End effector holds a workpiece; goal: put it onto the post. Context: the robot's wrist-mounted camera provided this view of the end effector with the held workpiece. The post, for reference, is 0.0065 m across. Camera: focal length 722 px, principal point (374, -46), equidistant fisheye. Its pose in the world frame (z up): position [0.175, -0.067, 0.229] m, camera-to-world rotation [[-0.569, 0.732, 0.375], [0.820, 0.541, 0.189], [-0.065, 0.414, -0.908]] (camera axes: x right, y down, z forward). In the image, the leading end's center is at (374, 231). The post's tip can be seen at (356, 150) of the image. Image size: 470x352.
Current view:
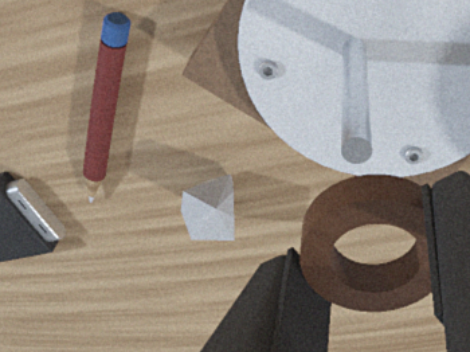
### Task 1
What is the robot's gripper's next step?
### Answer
It's lined up and straight, so guide it straight on.

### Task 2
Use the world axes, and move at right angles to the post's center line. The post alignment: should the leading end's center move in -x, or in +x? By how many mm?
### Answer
2 mm +x

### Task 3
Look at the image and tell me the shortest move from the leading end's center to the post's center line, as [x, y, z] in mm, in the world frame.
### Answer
[2.1, -1.7, 0.4]

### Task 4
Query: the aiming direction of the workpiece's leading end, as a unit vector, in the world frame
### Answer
[0.18, -0.01, -0.98]

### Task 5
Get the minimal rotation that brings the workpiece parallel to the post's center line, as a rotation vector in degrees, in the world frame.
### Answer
[0, 0, 0]

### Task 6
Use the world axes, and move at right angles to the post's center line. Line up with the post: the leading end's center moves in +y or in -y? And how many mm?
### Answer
2 mm -y
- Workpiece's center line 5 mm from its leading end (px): (375, 249)
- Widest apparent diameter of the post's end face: 32 px
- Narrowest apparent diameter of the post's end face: 27 px
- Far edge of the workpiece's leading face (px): (376, 283)
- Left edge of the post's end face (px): (340, 151)
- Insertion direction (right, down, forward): [-0.04, -0.28, 0.96]
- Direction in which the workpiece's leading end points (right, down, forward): [-0.04, -0.28, 0.96]
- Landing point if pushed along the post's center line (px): (369, 147)
